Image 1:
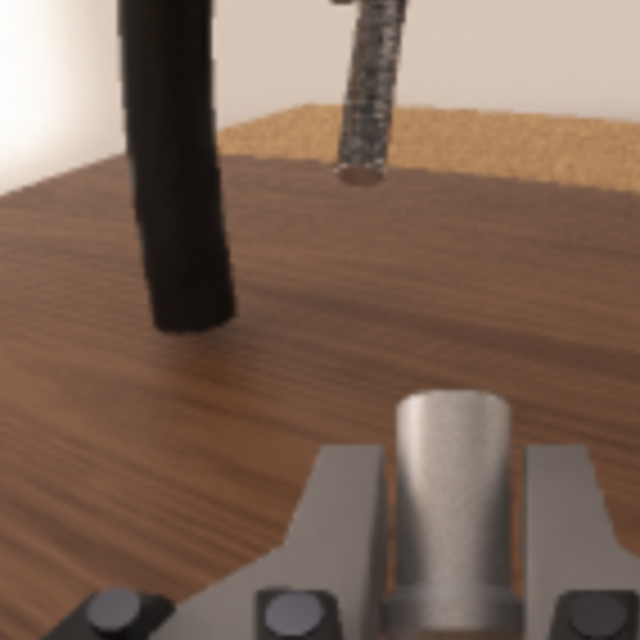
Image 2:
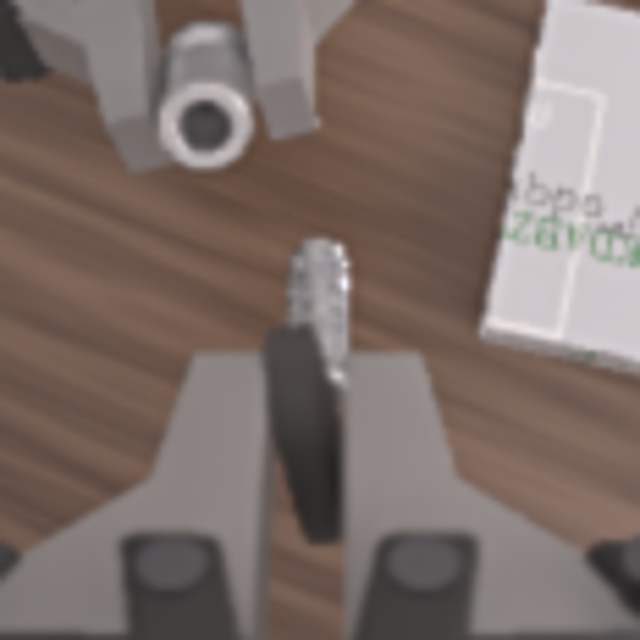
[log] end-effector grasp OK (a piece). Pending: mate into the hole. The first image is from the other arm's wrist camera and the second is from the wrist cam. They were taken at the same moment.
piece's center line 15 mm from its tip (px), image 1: (373, 69)
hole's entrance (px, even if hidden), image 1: (454, 405)

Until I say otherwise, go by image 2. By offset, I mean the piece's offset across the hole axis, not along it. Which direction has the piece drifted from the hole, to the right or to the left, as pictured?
It has drifted to the right.

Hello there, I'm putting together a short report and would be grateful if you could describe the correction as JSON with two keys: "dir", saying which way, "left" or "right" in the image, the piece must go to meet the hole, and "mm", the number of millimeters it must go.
{"dir": "left", "mm": 13}

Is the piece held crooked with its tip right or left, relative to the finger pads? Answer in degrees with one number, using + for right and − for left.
0.0
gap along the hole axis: 2.9 cm

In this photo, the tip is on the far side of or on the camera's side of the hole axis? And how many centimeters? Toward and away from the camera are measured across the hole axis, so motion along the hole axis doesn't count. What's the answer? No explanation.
0.4 cm to the far side
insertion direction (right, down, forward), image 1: [0.00, 0.97, -0.23]
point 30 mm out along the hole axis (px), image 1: (457, 140)
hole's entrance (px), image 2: (204, 127)

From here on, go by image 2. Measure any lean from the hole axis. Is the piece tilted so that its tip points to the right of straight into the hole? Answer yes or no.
yes
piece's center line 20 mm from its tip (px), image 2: (314, 366)
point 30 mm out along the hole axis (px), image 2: (193, 233)
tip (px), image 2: (318, 264)
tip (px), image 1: (359, 176)
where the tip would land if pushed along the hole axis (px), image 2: (307, 157)
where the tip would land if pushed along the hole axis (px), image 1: (348, 422)

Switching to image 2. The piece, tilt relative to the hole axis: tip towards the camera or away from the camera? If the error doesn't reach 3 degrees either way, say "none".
none

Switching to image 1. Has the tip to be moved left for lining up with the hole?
no
